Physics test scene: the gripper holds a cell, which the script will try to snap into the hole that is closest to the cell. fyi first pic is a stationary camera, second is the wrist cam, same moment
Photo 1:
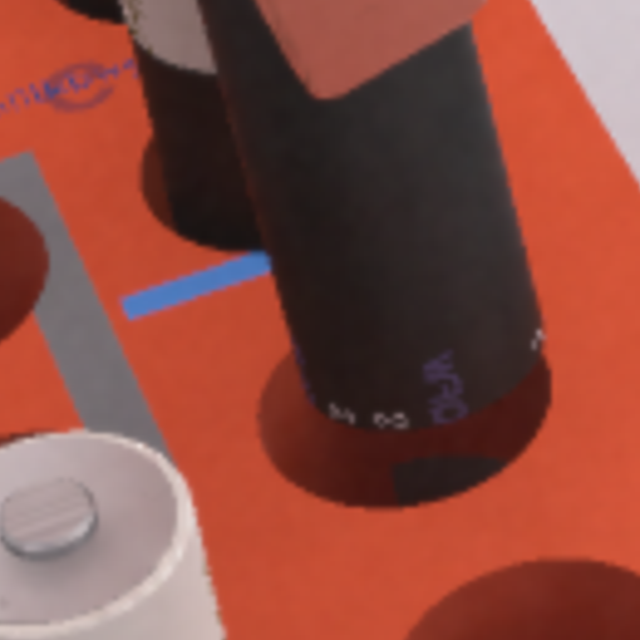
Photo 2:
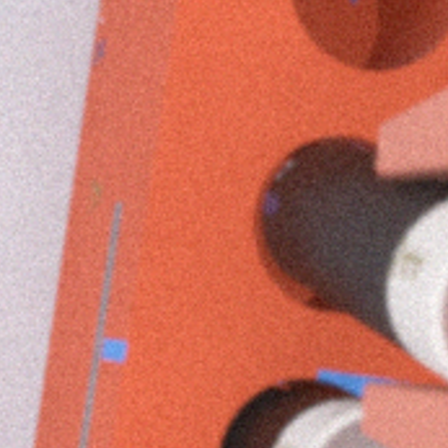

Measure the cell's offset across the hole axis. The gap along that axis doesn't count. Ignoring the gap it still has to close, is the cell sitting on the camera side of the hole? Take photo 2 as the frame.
Yes

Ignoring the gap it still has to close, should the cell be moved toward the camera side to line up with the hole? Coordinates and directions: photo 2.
No

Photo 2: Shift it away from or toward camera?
Away

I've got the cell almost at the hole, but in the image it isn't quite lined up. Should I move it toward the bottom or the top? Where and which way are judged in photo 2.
bottom

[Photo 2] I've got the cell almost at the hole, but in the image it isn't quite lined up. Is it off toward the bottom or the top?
top

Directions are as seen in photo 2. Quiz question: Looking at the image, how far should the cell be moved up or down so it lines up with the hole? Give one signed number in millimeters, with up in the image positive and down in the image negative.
-0.8 mm

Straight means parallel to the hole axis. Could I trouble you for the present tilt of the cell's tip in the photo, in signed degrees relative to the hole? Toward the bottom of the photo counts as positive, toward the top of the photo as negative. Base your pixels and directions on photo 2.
-10°

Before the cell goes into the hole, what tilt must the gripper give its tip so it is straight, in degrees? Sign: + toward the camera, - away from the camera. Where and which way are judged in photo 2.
+2°

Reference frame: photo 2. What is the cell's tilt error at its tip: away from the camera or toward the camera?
The tip is off by 2° away from the camera.

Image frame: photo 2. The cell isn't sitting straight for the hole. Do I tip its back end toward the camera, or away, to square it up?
Away
